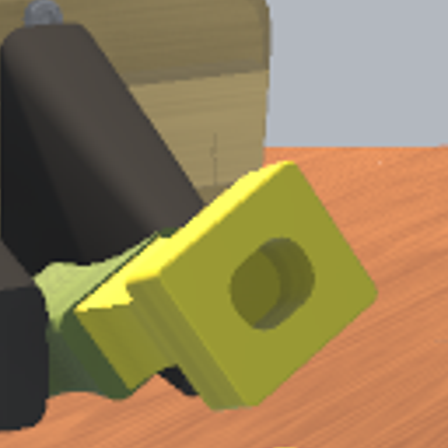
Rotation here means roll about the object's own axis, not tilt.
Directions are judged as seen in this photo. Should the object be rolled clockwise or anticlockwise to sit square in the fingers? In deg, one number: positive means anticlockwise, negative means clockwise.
-28

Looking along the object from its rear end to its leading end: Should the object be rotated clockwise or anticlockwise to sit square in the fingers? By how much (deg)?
28 degrees anticlockwise

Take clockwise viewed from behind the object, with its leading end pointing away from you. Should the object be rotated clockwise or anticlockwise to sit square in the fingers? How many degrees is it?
28 degrees anticlockwise
